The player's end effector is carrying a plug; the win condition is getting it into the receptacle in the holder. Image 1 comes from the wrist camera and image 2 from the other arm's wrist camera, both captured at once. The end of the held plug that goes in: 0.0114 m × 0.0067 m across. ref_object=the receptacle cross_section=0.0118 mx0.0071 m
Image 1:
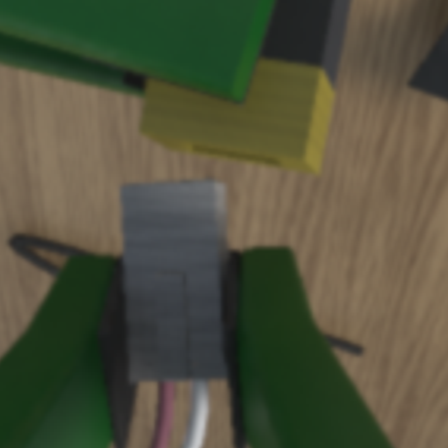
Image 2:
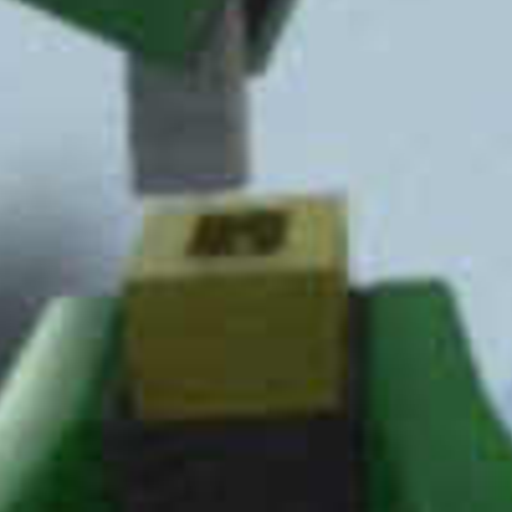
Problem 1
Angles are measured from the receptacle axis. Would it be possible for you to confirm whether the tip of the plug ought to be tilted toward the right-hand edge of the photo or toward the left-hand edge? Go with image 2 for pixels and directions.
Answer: It ought to be tilted toward the right-hand edge.
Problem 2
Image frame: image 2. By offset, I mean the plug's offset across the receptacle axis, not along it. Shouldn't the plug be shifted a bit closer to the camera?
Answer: No
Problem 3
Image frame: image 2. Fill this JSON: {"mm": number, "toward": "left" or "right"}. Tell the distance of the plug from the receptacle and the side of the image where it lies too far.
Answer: {"mm": 3.0, "toward": "left"}
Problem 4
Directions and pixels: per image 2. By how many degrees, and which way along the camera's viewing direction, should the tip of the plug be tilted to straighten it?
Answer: 13° away from the camera
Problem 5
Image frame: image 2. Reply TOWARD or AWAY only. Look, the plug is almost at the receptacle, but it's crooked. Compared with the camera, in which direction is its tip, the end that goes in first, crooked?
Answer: TOWARD
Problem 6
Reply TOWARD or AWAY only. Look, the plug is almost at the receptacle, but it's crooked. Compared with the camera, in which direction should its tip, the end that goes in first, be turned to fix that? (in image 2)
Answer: AWAY
